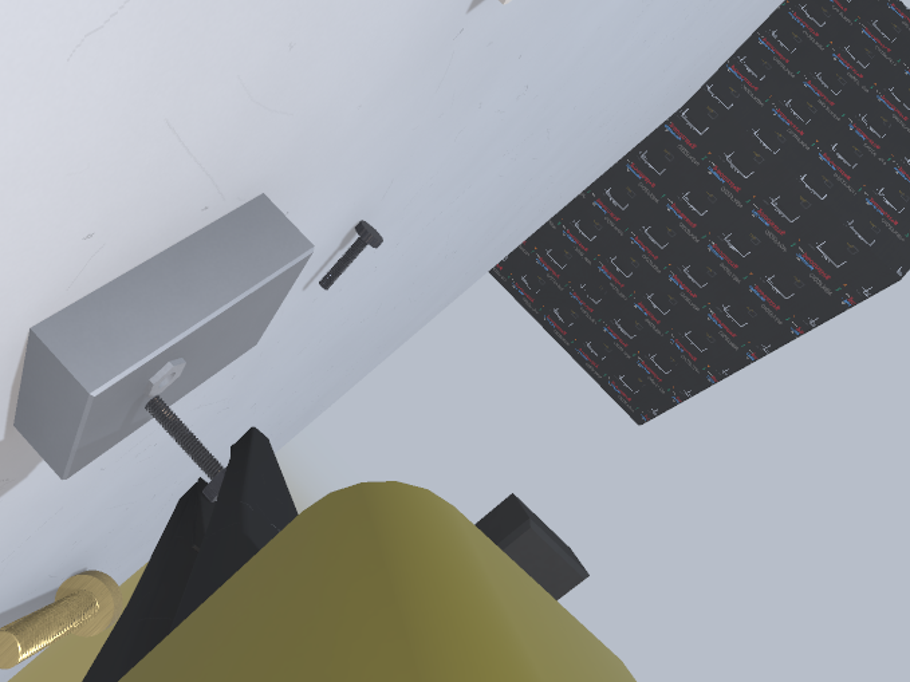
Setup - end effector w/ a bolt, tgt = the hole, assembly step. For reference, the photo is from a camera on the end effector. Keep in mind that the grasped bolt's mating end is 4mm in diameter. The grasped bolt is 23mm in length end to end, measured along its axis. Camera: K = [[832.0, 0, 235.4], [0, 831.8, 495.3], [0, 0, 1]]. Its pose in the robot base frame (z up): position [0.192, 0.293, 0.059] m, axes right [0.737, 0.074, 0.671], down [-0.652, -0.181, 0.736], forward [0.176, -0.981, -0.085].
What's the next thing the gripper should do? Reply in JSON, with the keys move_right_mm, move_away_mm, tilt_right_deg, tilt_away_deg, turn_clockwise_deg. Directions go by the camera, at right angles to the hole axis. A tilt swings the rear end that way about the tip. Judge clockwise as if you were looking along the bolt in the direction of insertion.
{"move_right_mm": 5.3, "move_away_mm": 0.7, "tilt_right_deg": 0, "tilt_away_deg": 0, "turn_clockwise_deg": 0}
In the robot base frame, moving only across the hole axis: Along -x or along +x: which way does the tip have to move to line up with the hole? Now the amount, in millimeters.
+x, 5.3 mm
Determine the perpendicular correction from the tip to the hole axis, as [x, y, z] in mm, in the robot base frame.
[5.3, 0.3, 0.0]
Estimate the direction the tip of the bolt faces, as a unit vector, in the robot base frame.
[0.00, 0.00, -1.00]
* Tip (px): [151, 401]
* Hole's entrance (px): [167, 380]
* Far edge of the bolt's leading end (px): [153, 403]
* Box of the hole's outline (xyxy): [158, 372, 175, 387]
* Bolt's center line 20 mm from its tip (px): [218, 474]
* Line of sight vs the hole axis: 76.1°
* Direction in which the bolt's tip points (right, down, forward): [-0.67, -0.74, 0.09]
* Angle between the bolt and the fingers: 66.1°
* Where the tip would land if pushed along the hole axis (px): [147, 397]
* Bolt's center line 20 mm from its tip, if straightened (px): [218, 474]
